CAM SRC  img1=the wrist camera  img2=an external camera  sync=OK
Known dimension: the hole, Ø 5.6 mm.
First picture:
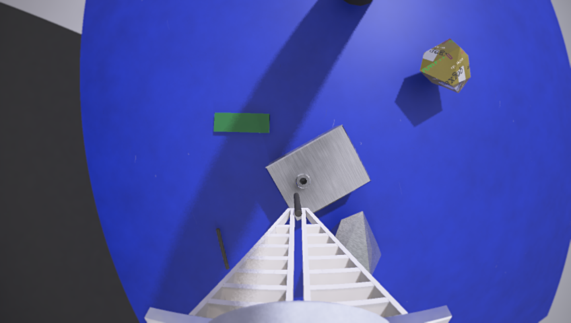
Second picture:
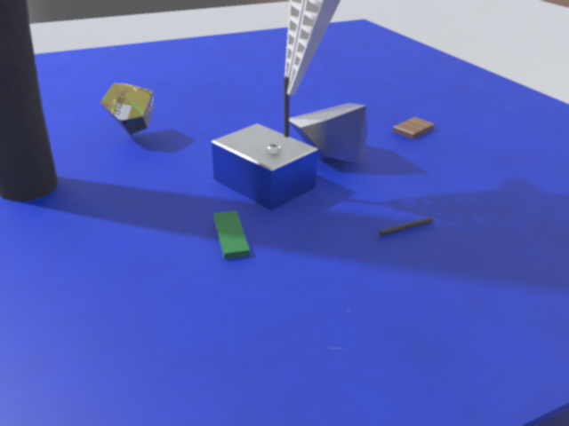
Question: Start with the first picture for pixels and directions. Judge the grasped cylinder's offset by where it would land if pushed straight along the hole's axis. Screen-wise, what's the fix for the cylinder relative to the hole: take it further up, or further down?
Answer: Take it further up on the screen.
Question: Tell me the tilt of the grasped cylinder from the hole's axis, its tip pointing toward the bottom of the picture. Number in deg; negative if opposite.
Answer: 1
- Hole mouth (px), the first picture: (303, 181)
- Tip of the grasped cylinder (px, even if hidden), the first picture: (296, 195)
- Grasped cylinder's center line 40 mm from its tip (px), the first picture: (298, 210)
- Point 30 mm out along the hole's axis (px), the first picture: (304, 189)
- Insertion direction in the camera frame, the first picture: [0.04, -0.10, 0.99]
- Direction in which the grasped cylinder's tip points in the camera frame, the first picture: [0.02, -0.09, 1.00]
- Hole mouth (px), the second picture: (273, 145)
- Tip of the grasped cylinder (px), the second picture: (286, 136)
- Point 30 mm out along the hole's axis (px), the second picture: (273, 109)
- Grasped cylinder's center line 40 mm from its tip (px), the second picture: (286, 86)
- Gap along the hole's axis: 8.7 mm
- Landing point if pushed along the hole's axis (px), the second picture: (286, 146)
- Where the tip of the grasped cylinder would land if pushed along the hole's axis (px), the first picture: (296, 192)
